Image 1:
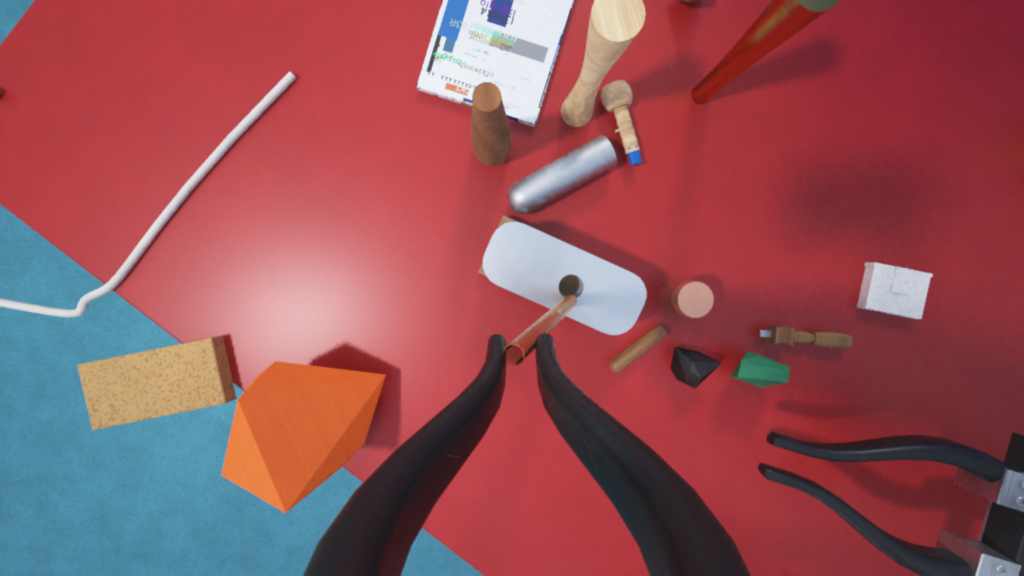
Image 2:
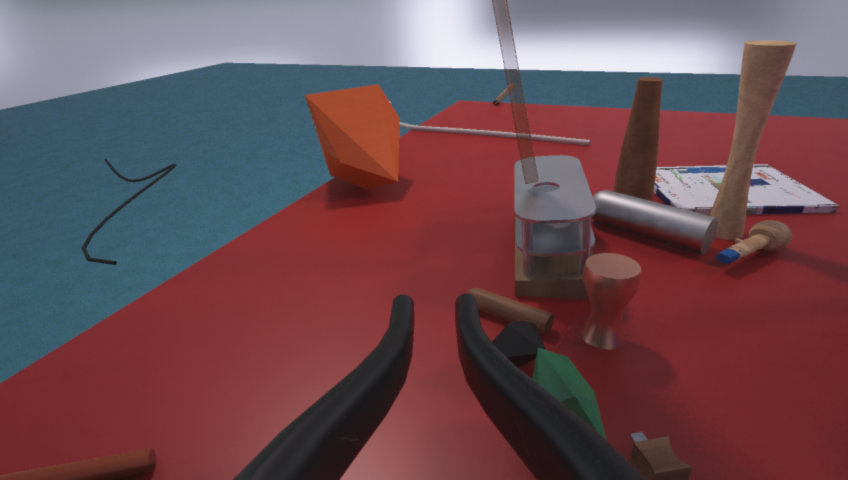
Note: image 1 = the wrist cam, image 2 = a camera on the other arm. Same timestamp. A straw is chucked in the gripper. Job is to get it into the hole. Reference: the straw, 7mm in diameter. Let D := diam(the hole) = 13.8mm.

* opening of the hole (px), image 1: (571, 286)
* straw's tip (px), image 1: (570, 301)
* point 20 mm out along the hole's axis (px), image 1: (575, 290)
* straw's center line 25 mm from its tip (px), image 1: (562, 309)
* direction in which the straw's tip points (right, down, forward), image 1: [0.29, -0.13, 0.95]
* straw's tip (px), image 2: (531, 182)
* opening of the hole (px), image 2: (545, 186)
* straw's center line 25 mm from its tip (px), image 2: (523, 132)
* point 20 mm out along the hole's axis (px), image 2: (545, 148)
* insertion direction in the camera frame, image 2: [0.12, 0.89, 0.44]
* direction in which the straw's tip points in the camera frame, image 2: [0.21, 0.96, 0.18]
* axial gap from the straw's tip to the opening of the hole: 3.9 mm
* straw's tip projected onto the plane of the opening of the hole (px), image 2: (532, 189)
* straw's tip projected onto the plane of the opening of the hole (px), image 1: (569, 300)

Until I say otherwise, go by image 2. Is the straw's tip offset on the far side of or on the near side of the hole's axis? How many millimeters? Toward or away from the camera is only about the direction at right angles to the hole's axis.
near side, 2.7 mm

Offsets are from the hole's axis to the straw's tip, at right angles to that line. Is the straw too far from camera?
No

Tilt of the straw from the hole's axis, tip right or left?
right

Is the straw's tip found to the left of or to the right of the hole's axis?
left

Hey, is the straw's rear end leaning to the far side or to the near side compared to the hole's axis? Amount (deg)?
far side, 14°

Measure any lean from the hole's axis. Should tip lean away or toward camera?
away

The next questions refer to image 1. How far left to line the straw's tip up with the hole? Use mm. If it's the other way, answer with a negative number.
-0.5

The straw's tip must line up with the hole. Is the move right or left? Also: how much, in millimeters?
right, 0.5 mm
